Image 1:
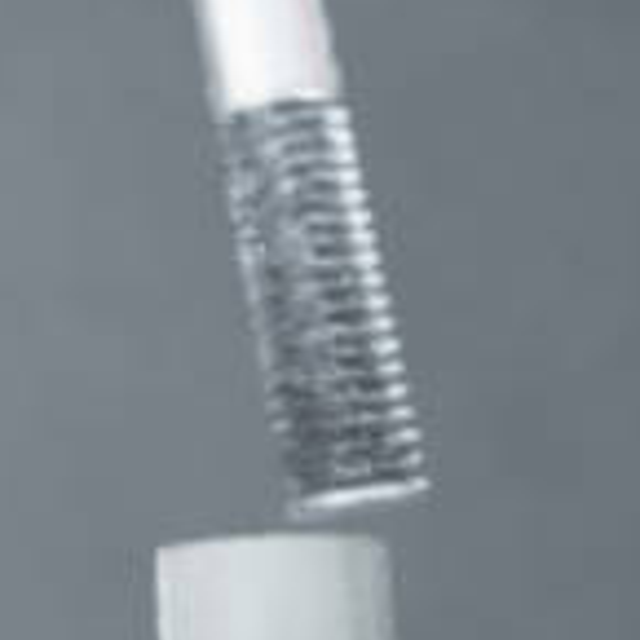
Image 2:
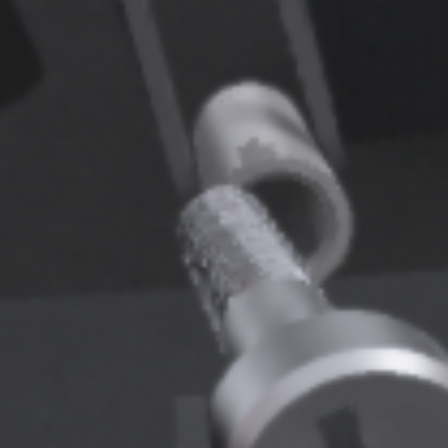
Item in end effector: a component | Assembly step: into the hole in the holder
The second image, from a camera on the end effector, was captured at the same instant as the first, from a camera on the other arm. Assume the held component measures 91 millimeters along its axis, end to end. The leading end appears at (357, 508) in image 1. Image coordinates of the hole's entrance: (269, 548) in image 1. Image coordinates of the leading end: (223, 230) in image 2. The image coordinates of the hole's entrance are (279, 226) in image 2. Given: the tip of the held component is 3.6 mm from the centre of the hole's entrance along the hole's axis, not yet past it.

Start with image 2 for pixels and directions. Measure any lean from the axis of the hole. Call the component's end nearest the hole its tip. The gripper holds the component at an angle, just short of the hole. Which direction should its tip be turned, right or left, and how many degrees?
Right, 5.7 degrees
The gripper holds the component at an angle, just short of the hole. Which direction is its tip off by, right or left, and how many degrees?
Left, 5.7 degrees
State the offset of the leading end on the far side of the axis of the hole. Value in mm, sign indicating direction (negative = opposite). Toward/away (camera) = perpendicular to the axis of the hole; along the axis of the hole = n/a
-3.3
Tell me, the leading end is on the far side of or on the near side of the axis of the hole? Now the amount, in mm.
3.3 mm to the near side
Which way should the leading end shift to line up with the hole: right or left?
right
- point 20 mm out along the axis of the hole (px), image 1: (256, 373)
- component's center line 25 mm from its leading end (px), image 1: (315, 293)
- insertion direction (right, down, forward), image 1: [0.04, 0.96, -0.26]
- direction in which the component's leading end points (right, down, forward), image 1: [0.14, 0.95, -0.27]
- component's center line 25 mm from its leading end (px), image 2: (249, 278)
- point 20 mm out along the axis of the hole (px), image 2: (293, 265)
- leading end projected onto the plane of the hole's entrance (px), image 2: (221, 223)
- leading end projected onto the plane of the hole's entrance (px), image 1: (360, 541)
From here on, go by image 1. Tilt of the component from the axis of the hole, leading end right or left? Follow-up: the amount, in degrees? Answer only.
5.7 degrees right
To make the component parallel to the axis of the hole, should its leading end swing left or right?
left
